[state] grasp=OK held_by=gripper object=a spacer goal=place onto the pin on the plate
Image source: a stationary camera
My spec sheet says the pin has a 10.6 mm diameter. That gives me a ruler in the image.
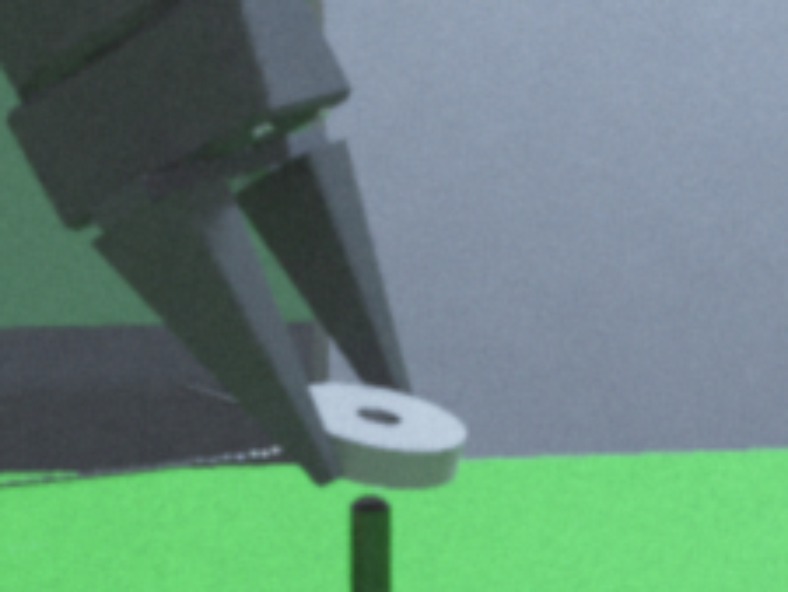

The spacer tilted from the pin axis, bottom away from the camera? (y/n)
Yes

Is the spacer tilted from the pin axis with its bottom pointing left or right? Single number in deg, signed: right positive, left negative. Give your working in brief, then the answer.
Bottom at (370, 455)
10 mm back along its center line: (378, 417)
If it were straight, that would be at (370, 415)
The difference has a component of 8.3 px right
At about 4.2 px/mm, that's 8.3 / 4.2 = 2.0 mm
Its top leans asin(2.0 / 10) = 12° that way, so its bottom points left
=> -12

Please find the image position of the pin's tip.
(370, 498)

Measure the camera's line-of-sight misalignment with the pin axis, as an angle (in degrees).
71°

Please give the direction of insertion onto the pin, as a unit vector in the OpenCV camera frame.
[-0.02, 0.95, 0.31]

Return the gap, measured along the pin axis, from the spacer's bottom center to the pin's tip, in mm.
10.8 mm

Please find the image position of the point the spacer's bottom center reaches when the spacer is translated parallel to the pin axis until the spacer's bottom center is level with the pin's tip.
(370, 498)
